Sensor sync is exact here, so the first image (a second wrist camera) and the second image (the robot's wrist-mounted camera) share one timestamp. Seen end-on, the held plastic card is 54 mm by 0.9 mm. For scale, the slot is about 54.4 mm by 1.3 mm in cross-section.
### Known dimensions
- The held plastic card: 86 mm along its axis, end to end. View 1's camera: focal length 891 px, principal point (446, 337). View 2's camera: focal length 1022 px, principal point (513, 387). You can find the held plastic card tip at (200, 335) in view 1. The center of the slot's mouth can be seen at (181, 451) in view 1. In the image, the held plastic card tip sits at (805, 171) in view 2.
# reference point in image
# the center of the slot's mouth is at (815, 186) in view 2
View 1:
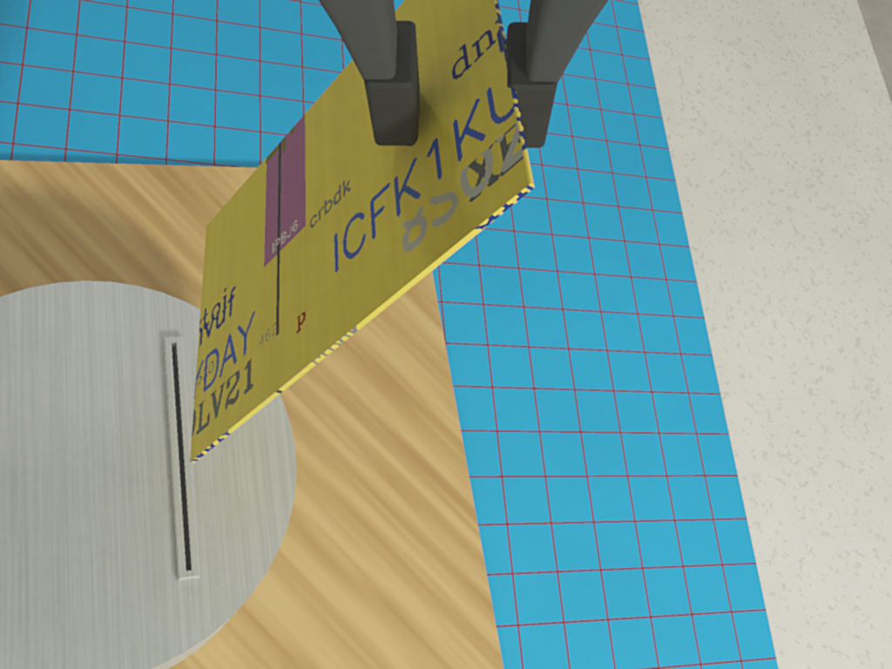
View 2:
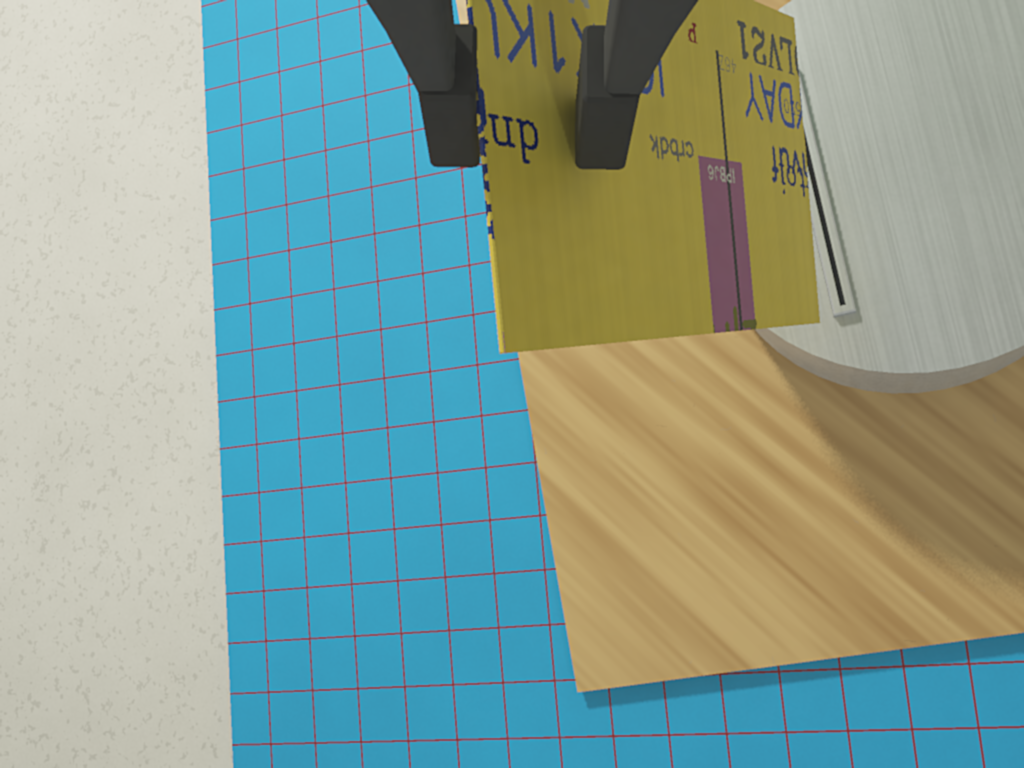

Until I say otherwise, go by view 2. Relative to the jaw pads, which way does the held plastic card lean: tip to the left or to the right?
right

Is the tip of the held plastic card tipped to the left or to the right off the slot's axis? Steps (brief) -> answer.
Tip at (805, 171)
50 mm back along its center line: (651, 146)
If it were straight, that would be at (785, 52)
The difference has a component of 148.9 px to the left
At about 7.56 px/mm, that's 148.9 / 7.56 = 19.7 mm
Its rear end leans asin(19.7 / 50) = 23° that way, so its tip points to the right
Answer: right

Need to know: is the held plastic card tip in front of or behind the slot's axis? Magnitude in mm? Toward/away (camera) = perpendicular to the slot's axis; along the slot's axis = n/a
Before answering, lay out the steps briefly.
View 2: tip at (805, 171), slot at (815, 186)
View 1: tip at (200, 335), slot at (181, 451)
Let g be the gap along the axis, d the offset away from view 2's camera, and s the offset to the right in view 2
s ≈ -1.3 mm
In view 2 it looks 2.9 mm out along the axis: 0.3 g + 0.95 d + 0.01 s = 2.9
In view 1 it looks 22.4 mm out along the axis: 0.27 g - 0.95 d - 0.16 s = 22.4
Solving: g = 44.0 mm, d = -10.8 mm
Answer: 10.8 mm in front

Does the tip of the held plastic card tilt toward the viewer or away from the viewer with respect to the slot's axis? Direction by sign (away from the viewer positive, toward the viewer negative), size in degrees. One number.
8

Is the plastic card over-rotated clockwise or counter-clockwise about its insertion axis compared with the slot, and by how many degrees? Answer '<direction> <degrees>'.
clockwise 10

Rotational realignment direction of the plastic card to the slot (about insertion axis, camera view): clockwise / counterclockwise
counterclockwise
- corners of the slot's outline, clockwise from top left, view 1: (171, 346), (176, 346), (191, 565), (185, 566)
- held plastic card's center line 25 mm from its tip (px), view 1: (267, 268)
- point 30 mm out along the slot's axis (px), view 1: (188, 410)
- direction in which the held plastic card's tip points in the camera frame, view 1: [-0.64, 0.46, 0.61]
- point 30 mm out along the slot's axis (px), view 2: (808, 140)
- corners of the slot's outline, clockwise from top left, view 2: (786, 78), (792, 76), (844, 299), (838, 301)
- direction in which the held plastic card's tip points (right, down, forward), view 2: [0.65, -0.09, 0.76]
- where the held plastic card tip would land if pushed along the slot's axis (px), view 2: (816, 234)
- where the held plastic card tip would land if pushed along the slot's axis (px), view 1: (187, 407)

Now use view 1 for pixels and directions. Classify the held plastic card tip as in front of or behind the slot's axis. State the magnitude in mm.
10.8 mm behind

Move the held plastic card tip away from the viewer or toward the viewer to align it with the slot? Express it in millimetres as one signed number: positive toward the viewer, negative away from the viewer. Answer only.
10.8

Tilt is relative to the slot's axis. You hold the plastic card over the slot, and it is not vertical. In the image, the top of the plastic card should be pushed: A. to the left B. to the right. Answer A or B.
A
